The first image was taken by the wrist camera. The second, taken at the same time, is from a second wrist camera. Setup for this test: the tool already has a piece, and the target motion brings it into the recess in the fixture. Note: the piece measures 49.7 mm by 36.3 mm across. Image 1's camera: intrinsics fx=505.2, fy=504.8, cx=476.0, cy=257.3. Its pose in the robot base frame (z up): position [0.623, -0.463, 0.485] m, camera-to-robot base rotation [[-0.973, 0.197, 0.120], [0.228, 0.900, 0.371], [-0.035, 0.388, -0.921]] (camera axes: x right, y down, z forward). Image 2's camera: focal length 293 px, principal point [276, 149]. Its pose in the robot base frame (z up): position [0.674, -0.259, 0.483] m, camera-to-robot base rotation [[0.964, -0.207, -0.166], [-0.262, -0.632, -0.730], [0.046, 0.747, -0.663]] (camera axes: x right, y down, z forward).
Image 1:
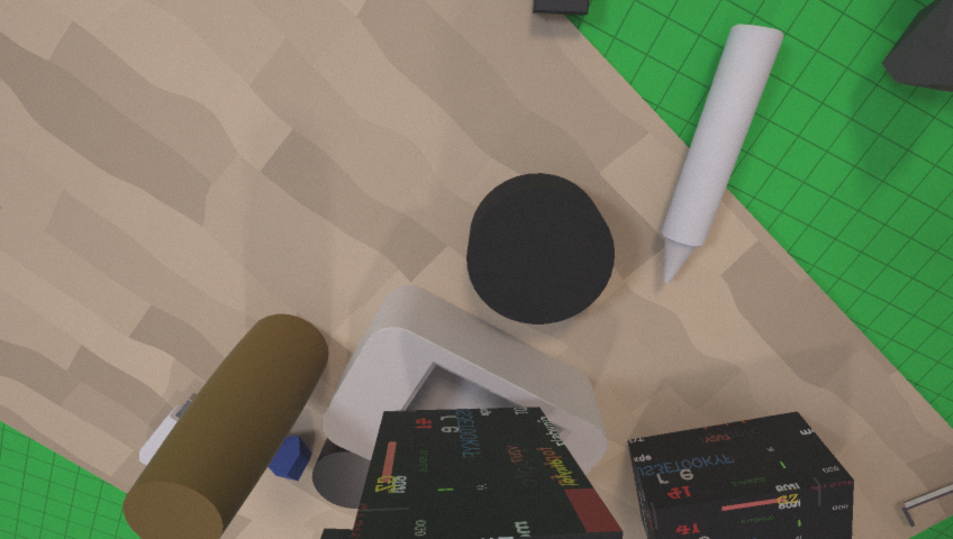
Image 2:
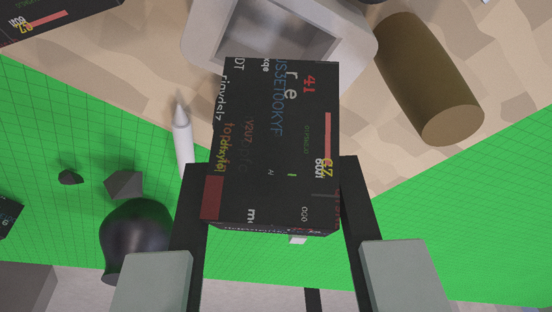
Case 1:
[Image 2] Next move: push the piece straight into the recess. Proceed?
No. Swing the piece's rear end 8° right and 21° towards the camera, pivoting on its leading end. Turn it 30° clockwise, as seen from its rear end. Move the piece 2 mm left and 7 mm towards the camera. Then guide it straight in.
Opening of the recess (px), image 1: [473, 438]
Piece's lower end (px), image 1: [462, 464]
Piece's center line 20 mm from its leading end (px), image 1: [467, 495]
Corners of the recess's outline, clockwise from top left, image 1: [435, 368], [564, 433], [506, 500], [384, 443]
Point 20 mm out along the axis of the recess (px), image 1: [470, 482]
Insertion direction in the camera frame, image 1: [0.03, -0.39, 0.92]
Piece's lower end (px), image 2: [282, 82]
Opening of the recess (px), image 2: [274, 49]
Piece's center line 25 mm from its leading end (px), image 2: [278, 127]
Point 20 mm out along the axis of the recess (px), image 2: [276, 71]
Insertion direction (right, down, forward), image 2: [-0.05, -0.75, 0.66]
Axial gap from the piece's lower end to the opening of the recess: 19 mm
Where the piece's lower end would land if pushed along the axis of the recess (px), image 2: [279, 61]
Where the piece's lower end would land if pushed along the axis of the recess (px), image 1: [465, 423]
